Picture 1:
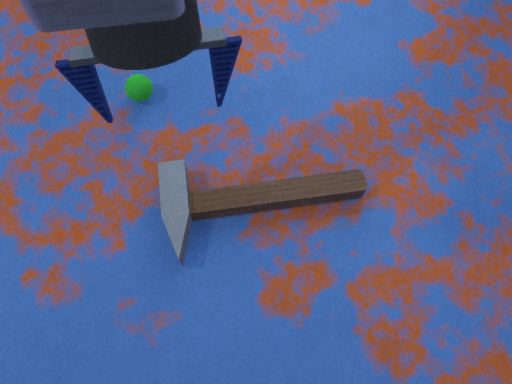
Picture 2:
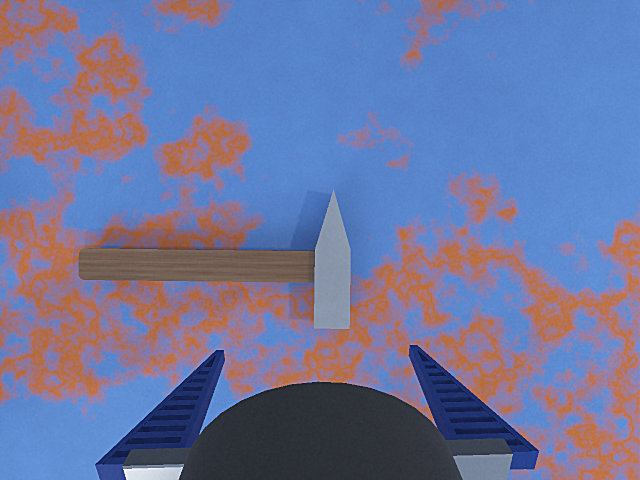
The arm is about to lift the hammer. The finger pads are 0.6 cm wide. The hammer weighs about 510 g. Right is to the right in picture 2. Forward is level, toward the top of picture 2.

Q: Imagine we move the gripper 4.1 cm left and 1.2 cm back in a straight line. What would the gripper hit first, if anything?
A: Nothing
